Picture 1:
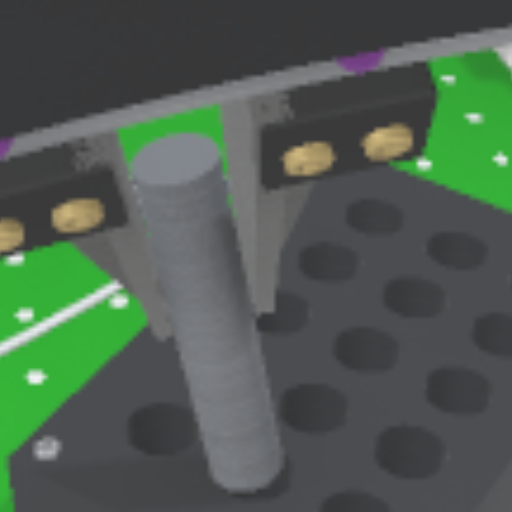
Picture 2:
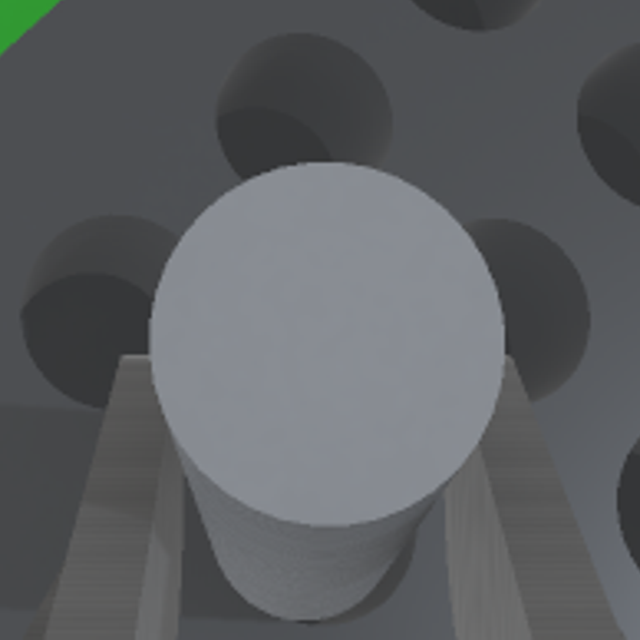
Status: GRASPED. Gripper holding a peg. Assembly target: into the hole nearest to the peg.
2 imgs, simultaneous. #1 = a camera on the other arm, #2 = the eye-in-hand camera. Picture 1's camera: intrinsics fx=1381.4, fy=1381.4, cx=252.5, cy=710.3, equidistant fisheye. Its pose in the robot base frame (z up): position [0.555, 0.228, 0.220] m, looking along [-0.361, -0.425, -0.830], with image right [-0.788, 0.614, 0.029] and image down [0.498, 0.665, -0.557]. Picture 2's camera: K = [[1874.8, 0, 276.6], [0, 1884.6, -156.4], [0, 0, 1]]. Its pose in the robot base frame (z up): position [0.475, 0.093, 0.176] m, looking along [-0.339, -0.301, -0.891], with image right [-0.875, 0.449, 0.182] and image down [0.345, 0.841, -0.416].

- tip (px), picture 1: (246, 463)
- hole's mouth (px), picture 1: (256, 472)
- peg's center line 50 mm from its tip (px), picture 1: (196, 250)
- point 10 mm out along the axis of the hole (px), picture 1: (258, 433)
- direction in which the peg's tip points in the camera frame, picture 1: [0.15, 0.52, 0.84]
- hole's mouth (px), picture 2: (321, 518)
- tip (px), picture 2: (303, 518)
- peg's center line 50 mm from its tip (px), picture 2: (317, 409)
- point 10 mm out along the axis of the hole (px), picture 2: (352, 504)
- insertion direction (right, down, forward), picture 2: [-0.18, 0.42, 0.89]
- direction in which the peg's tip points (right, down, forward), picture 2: [0.00, 0.42, 0.91]
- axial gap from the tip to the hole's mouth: 3.0 mm
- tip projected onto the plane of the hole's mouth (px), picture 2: (295, 522)
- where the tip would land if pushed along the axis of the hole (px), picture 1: (246, 475)
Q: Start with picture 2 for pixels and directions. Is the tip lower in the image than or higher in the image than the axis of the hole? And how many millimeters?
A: lower, 0.3 mm
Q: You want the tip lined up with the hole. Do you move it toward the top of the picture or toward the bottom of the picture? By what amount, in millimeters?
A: up, 0.3 mm
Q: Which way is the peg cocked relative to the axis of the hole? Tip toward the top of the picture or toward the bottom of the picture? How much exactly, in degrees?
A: 0°
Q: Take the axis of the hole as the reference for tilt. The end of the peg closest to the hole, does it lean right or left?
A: It leans right.
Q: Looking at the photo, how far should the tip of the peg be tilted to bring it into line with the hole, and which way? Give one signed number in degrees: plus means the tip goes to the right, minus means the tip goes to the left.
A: -10°
